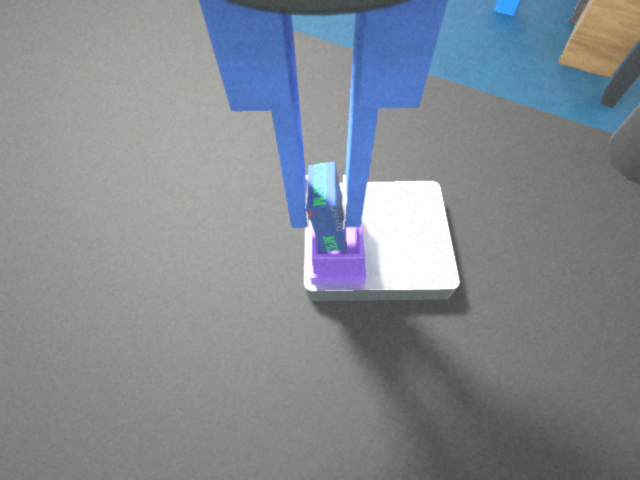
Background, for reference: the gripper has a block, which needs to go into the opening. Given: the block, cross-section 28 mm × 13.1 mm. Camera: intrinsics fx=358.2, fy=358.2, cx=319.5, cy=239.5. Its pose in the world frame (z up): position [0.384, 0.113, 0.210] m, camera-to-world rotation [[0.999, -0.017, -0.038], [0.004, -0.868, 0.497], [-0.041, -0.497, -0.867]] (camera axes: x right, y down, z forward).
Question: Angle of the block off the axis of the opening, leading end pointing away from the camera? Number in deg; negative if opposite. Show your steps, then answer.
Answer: Leading end at [333, 229]
30 mm back along its center line: [322, 190]
If it were straight, that would be at [333, 195]
The difference has a component of 5.7 px away from the camera
At about 1.76 px/mm, that's 5.7 / 1.76 = 3.2 mm
Its rear end leans asin(3.2 / 30) = 6° that way, so its leading end points toward the camera
Answer: -6
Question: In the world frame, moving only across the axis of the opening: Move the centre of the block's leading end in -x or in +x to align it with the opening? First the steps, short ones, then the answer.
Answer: Move right ≈ 1.7 mm, along [1.00, -0.01, 0.00]
Move away from the camera ≈ 5.6 mm, along [0.01, 1.00, 0.00]
x: 1.7 × 1.0 + 5.6 × 0.01 = 1.8 mm
Answer: +x
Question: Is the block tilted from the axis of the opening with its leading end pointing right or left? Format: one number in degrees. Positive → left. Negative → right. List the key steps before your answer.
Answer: Leading end at [333, 229]
30 mm back along its center line: [322, 190]
If it were straight, that would be at [333, 195]
The difference has a component of 10.7 px left
At about 2.19 px/mm, that's 10.7 / 2.19 = 4.9 mm
Its rear end leans asin(4.9 / 30) = 9° that way, so its leading end points right
Answer: -9
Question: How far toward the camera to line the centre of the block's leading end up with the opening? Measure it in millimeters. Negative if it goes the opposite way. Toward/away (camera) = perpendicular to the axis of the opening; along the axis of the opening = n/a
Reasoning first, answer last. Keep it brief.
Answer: Leading end at [333, 229], opening at [337, 223]
Gap along the axis ≈ 2.7 mm
Pushed straight in, it lands at [333, 232]
Its miss has a component of 8.9 px toward the camera
Scale that way ≈ 1.59 px/mm
Offset = 8.9 / 1.59 = 5.6 mm
Answer: -5.6
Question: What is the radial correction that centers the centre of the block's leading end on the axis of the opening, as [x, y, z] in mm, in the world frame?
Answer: [1.8, 5.6, 0.0]
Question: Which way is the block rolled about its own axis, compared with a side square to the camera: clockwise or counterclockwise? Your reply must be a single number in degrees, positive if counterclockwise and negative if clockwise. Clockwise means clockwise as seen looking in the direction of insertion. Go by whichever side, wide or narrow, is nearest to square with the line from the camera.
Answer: -12
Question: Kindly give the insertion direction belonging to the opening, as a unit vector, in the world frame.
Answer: [0.00, 0.00, -1.00]
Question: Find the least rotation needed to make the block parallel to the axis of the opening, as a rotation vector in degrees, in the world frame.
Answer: [6, 9, 0]
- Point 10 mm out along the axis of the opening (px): [337, 212]
